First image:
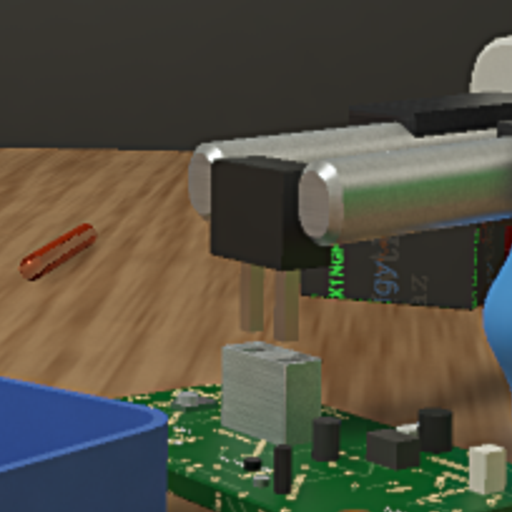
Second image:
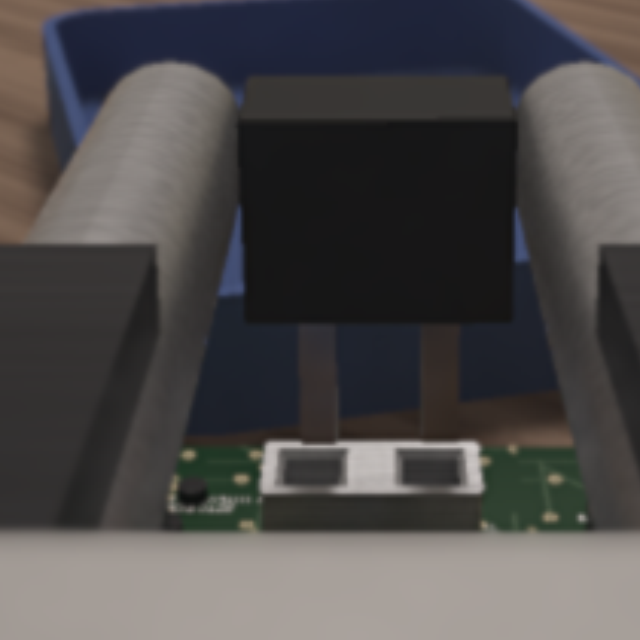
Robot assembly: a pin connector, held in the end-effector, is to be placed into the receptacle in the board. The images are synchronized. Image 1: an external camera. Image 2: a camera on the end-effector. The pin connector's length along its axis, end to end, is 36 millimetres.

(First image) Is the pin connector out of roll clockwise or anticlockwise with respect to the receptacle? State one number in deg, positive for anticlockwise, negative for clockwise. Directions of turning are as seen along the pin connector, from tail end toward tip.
0
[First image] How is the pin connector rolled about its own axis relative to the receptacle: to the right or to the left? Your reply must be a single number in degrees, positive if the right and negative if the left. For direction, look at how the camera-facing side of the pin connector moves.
0
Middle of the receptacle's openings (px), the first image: (271, 352)
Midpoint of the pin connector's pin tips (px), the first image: (268, 335)
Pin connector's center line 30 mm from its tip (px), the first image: (271, 190)
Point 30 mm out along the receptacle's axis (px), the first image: (273, 207)
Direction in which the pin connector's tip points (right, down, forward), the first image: [-0.02, 1.00, -0.01]
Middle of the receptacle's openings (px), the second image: (371, 466)
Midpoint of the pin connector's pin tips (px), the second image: (379, 435)
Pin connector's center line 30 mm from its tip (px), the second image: (377, 155)
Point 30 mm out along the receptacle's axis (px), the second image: (370, 191)
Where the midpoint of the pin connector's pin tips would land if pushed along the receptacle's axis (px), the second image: (379, 465)
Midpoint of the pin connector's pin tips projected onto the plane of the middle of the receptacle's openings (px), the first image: (268, 352)
